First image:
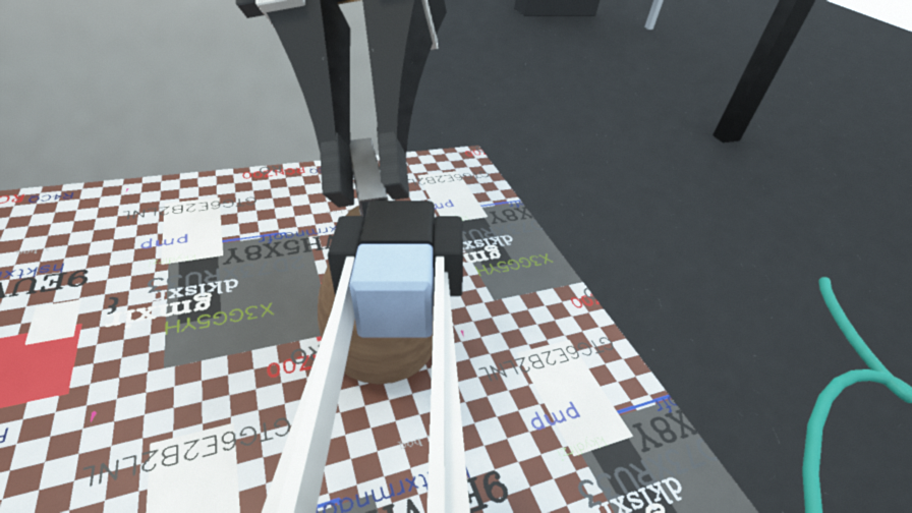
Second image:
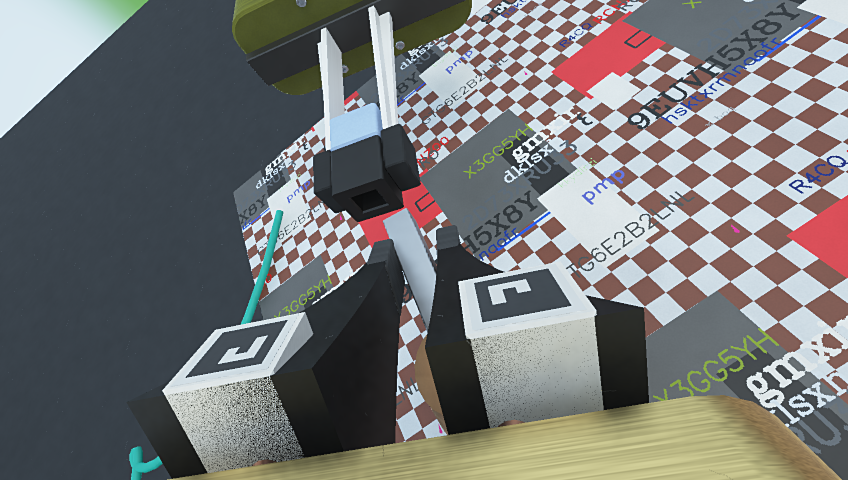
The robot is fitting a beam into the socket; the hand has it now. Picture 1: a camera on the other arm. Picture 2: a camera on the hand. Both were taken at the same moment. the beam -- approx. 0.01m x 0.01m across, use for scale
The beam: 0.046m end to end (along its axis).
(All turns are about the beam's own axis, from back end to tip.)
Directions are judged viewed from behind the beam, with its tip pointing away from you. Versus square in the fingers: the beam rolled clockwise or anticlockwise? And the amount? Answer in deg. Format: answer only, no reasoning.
anticlockwise, 8.6°

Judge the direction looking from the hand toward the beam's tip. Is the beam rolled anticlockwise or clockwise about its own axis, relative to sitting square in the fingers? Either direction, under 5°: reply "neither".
anticlockwise
